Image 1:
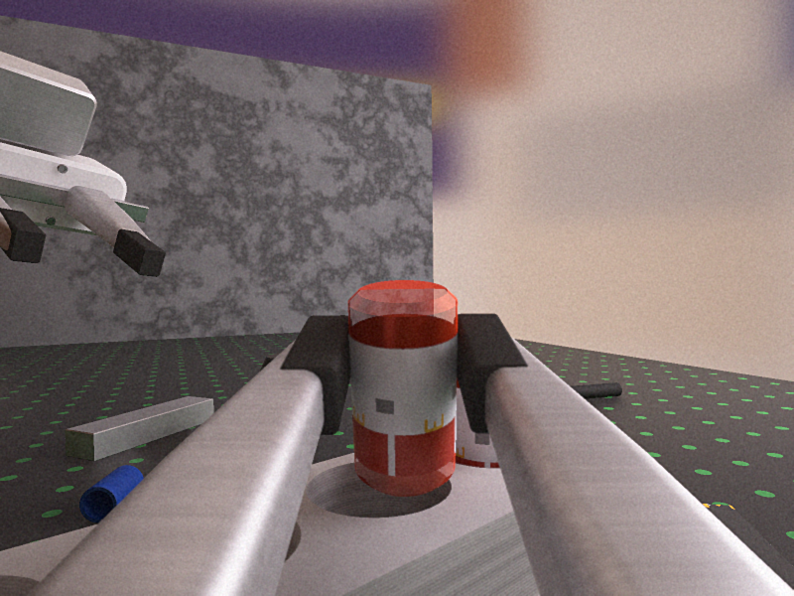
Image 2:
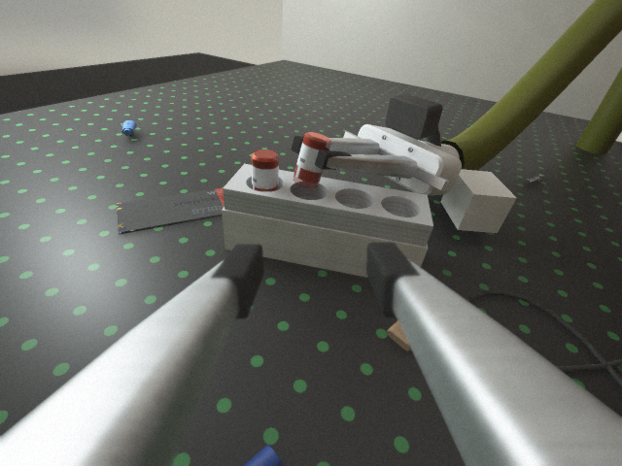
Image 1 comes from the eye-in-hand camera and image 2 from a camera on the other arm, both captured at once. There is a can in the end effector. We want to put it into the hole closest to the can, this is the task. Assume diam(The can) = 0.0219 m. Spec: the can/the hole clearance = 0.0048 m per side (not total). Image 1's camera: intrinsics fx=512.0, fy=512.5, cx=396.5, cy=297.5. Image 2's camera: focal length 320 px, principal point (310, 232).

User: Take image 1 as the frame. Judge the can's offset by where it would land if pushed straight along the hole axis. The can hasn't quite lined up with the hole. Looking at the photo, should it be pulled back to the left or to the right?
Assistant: It should be pulled back to the left.
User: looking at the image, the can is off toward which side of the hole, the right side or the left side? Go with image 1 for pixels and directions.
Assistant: the right side
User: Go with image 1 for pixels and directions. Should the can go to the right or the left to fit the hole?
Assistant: It should go to the left.
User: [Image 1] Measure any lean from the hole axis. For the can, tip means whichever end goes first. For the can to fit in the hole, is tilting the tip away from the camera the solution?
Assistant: No
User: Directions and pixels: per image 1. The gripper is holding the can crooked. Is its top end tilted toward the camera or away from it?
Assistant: toward
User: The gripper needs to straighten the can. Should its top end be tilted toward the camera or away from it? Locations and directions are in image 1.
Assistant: away
